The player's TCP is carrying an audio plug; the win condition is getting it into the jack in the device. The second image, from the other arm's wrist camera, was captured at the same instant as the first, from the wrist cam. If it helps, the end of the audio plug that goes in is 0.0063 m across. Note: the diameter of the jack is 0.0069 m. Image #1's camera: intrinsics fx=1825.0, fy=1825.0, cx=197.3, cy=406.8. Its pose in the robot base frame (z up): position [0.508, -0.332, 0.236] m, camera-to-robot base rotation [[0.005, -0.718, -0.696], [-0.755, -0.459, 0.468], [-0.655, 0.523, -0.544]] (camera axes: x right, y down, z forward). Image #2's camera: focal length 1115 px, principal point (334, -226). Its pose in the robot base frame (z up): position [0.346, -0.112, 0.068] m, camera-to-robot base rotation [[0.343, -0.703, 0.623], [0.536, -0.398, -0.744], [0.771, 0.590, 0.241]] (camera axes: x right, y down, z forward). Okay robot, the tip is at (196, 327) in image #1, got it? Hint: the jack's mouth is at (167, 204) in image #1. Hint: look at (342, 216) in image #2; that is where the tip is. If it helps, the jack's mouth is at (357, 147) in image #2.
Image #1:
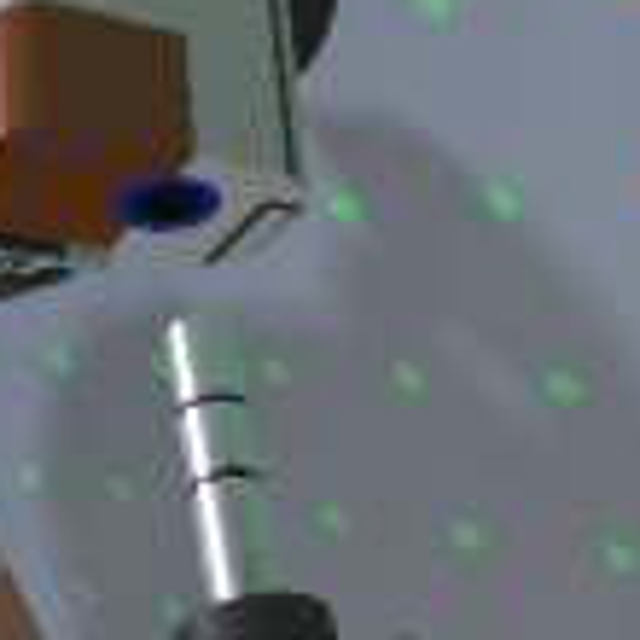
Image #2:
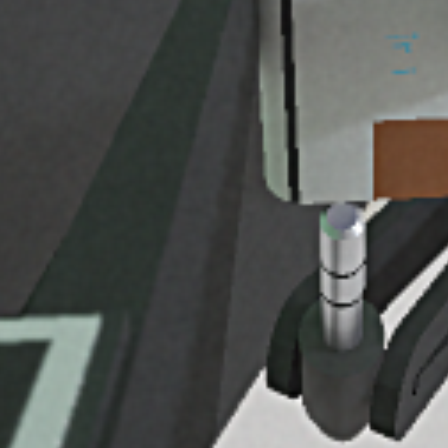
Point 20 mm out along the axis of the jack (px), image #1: (182, 403)
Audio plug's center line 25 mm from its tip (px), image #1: (242, 574)
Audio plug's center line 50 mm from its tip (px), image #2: (341, 400)
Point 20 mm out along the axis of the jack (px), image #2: (359, 254)
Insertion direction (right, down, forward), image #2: [-0.02, -0.91, -0.41]
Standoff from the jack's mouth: 12.0 mm
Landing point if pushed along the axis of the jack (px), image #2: (340, 150)
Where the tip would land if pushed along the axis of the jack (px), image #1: (187, 210)
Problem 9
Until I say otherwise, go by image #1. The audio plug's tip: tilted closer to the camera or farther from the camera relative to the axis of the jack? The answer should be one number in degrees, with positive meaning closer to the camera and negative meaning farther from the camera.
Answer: -8
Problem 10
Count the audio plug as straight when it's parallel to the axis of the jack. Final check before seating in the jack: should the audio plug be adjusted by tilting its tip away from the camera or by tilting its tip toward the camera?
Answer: It should be adjusted by tilting its tip 8° toward the camera.
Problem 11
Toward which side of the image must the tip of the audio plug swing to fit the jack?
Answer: Right
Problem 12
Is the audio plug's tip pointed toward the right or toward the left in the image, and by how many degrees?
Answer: Toward the left, 5°
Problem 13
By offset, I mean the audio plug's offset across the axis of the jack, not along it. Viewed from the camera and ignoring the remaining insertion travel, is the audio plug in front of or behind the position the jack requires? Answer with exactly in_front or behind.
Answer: behind
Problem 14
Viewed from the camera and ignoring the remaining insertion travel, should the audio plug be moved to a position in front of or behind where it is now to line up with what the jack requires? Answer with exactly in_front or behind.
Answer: in_front
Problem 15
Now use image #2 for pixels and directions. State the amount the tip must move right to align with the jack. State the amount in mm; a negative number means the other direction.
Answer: 2.3
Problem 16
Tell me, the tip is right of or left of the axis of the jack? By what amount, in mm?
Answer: Left, 2.3 mm
